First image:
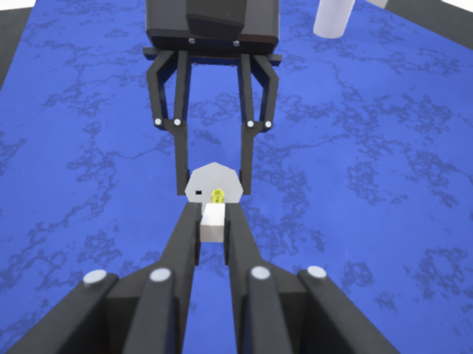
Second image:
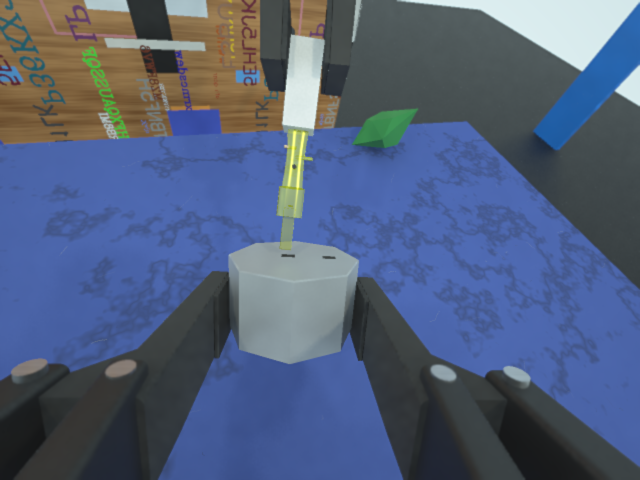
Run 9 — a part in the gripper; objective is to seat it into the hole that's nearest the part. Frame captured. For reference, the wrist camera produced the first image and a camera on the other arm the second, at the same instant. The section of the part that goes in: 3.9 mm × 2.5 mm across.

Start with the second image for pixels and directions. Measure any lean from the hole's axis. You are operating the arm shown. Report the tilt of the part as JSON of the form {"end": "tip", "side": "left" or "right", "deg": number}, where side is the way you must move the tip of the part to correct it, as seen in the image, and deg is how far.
{"end": "tip", "side": "right", "deg": 4}

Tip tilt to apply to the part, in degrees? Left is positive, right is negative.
-4°

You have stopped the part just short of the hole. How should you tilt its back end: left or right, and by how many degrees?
Left, 4°

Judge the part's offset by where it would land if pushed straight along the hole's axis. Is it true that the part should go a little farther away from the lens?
Yes

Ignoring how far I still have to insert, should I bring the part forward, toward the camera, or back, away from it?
I should bring it back.

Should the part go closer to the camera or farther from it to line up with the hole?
Farther

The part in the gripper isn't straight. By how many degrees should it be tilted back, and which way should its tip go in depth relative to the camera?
11°, tip away from the camera

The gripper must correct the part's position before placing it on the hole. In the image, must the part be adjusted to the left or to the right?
To the right

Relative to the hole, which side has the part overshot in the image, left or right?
Left

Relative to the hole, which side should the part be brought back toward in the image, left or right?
Right
